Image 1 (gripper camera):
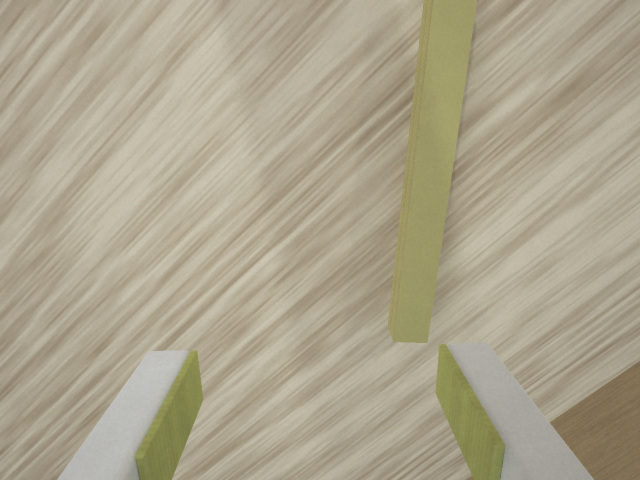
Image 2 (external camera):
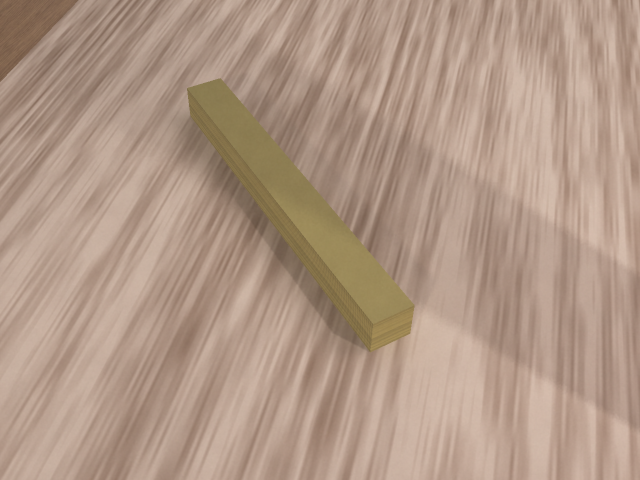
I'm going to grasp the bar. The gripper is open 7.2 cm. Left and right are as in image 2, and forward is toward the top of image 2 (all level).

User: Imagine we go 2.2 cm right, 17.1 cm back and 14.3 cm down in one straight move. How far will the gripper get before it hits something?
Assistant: All the way
